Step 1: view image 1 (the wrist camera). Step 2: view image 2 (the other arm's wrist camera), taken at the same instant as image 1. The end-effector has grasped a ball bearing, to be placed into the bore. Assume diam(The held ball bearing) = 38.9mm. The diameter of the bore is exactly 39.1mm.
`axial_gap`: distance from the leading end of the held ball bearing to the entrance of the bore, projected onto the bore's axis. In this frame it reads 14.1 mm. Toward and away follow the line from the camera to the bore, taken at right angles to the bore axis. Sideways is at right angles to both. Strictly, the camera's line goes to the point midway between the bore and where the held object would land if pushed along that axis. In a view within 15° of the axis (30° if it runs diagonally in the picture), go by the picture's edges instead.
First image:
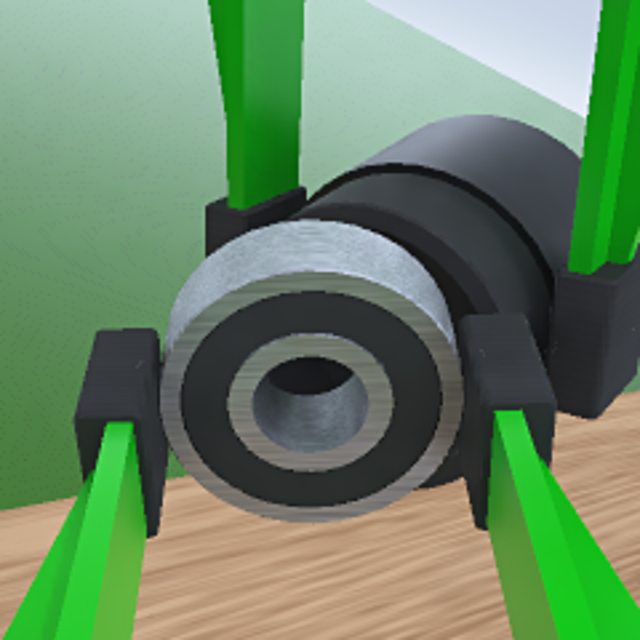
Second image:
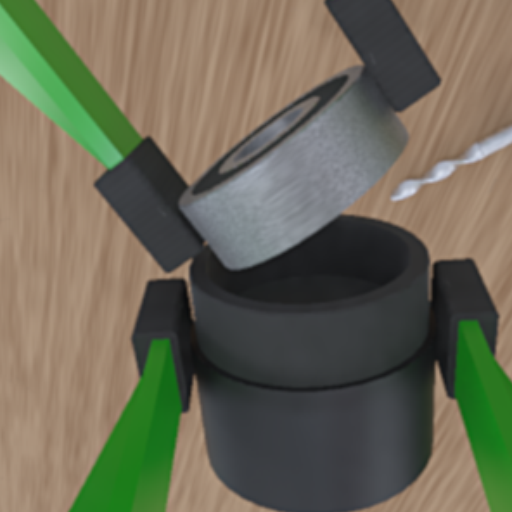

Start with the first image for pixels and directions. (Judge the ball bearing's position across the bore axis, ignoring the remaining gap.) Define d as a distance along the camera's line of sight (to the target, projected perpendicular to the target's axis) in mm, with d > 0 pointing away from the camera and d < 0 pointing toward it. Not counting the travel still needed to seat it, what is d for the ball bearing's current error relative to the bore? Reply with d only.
-3.5

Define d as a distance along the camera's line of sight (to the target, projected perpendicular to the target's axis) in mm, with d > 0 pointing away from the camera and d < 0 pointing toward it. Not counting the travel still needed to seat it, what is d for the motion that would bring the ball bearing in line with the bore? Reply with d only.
3.5

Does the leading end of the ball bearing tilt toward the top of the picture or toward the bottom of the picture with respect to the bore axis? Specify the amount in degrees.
Up, 25.5°

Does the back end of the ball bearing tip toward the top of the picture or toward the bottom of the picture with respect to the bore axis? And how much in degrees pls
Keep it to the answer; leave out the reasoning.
Down, 25.5°

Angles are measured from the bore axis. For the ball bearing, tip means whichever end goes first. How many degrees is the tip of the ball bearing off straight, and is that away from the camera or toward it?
19.8°, away from the camera

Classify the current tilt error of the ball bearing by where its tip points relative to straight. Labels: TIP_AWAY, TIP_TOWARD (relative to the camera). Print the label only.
TIP_AWAY

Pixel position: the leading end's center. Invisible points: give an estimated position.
(308, 350)

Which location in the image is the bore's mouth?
(366, 353)

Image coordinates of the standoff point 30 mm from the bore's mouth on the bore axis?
(256, 446)

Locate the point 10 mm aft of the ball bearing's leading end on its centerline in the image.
(309, 390)

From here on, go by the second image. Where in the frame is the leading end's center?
(312, 197)

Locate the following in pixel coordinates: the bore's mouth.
(307, 256)

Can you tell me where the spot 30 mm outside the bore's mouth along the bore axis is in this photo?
(297, 98)

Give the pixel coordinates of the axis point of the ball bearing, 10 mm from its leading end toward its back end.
(279, 151)

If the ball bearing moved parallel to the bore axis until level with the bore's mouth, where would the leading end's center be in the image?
(316, 270)

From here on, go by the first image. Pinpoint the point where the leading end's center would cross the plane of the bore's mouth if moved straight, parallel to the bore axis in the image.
(357, 312)

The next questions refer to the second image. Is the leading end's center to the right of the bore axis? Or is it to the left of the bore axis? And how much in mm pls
Right, 1.7 mm
